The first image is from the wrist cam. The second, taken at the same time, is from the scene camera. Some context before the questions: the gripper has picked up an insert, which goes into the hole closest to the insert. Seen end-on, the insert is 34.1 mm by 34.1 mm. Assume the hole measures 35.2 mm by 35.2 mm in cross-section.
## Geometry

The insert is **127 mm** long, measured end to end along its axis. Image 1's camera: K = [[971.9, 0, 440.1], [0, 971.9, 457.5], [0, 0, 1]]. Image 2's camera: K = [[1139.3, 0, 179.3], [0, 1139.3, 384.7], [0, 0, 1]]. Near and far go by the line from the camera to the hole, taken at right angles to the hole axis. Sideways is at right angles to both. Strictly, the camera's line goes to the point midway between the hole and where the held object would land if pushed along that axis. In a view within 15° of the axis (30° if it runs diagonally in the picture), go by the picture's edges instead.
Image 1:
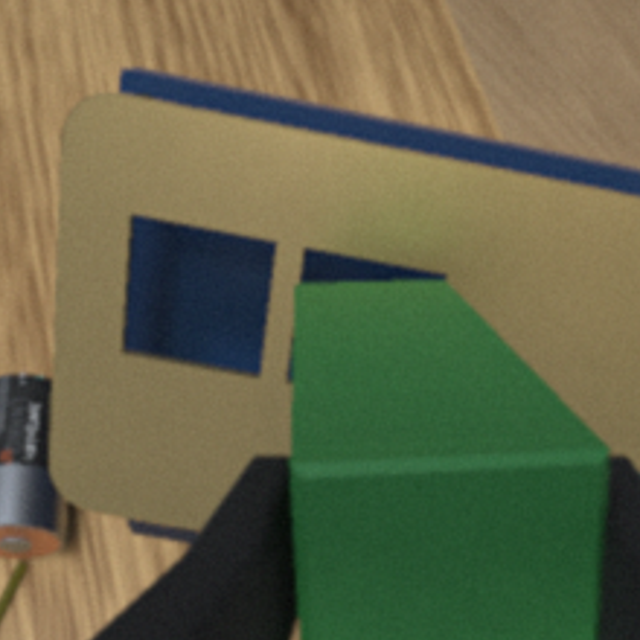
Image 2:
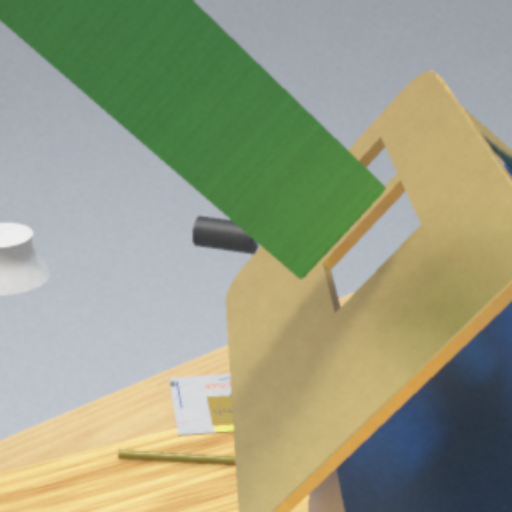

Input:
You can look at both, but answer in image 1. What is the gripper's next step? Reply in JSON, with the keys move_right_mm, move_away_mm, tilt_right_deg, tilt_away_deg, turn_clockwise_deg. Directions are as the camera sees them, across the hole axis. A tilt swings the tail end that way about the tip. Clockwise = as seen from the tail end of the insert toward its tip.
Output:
{"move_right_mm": -3.4, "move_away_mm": -0.3, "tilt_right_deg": -7, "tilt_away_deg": 6, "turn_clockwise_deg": 11}
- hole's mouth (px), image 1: (364, 330)
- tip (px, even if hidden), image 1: (372, 354)
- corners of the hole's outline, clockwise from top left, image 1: (304, 246), (447, 274), (421, 408), (285, 383)
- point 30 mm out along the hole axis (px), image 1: (353, 366)
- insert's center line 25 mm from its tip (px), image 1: (381, 381)
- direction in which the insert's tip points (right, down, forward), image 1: [-0.14, -0.32, 0.94]
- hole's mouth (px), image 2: (368, 245)
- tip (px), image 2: (325, 216)
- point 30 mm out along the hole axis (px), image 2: (292, 184)
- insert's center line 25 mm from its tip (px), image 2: (266, 163)
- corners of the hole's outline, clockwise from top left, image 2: (400, 180), (420, 224), (334, 313), (322, 263)
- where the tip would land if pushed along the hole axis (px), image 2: (368, 251)
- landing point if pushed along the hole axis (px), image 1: (377, 335)
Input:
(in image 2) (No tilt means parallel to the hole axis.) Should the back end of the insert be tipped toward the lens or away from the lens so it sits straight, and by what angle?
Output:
Away from the lens, 8.5°
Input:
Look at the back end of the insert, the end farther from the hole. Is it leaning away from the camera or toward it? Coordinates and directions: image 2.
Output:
Toward it
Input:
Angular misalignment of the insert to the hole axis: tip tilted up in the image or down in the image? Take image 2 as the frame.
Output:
down
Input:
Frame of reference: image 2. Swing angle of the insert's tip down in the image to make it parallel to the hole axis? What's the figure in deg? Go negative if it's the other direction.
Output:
-3.7
